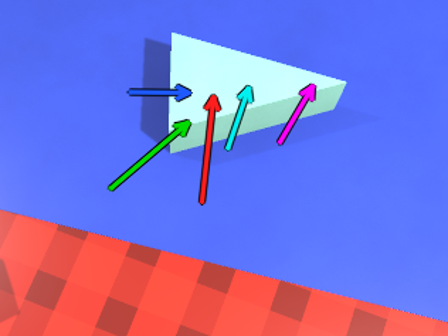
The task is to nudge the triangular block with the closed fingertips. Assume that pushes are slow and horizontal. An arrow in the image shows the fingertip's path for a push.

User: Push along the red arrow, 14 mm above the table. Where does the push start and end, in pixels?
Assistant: From (202, 202) to (213, 97)

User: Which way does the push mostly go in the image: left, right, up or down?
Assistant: up

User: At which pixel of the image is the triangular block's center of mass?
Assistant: (227, 94)

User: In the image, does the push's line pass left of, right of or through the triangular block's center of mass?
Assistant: Left of it

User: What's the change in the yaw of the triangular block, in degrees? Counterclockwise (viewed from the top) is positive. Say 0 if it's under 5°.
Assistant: -21
